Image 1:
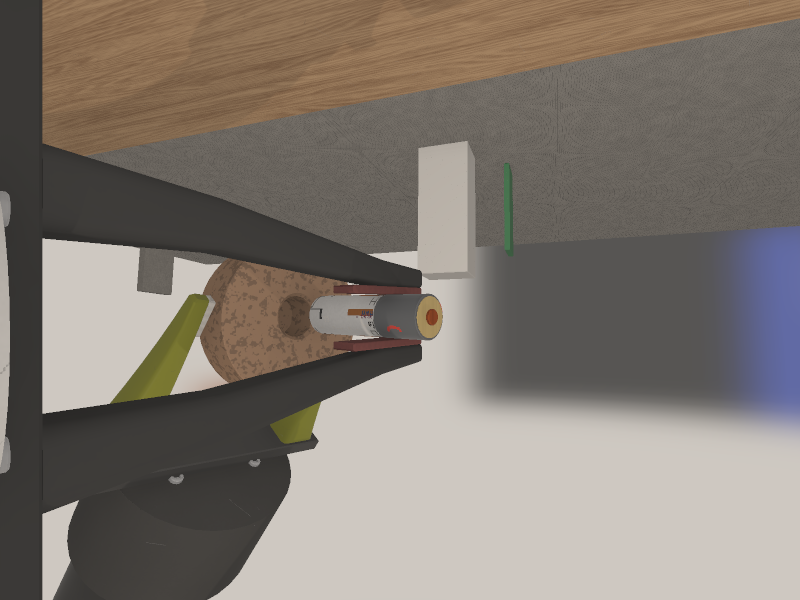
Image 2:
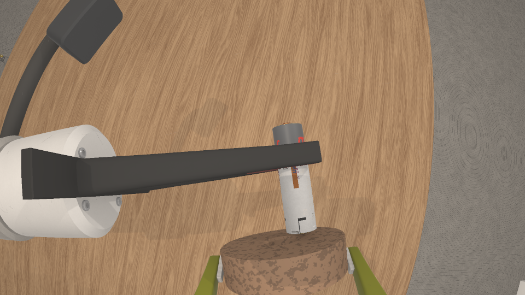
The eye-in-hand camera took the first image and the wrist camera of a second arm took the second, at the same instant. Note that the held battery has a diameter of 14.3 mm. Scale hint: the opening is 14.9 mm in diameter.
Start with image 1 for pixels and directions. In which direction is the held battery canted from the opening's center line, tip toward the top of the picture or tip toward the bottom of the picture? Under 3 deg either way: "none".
none
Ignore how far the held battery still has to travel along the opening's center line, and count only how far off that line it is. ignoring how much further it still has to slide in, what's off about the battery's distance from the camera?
it's too far
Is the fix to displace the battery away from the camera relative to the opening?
No
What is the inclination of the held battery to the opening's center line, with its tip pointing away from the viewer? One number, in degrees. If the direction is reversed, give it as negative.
0.2
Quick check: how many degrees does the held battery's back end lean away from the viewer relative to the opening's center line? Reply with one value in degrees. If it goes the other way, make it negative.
-0.2
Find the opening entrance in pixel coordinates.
(297, 316)
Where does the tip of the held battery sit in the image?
(324, 314)
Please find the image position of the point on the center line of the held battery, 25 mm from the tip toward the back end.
(371, 315)
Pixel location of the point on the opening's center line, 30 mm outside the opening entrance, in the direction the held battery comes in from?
(354, 317)
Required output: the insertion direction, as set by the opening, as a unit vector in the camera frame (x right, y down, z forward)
[-0.77, 0.01, 0.63]
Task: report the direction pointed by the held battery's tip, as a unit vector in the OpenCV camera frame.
[-0.77, 0.00, 0.64]
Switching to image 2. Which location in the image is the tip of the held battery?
(301, 230)
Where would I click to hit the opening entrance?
(282, 240)
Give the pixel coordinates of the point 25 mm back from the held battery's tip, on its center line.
(294, 178)
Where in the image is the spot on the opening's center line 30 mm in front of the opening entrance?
(273, 176)
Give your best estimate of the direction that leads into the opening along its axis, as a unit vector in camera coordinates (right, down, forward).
[0.13, 0.98, -0.14]
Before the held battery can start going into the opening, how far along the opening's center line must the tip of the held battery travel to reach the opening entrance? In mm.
2.9 mm
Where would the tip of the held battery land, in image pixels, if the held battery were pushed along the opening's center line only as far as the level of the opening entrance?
(302, 236)
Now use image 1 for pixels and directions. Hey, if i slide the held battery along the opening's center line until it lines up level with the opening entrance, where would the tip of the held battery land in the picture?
(319, 314)
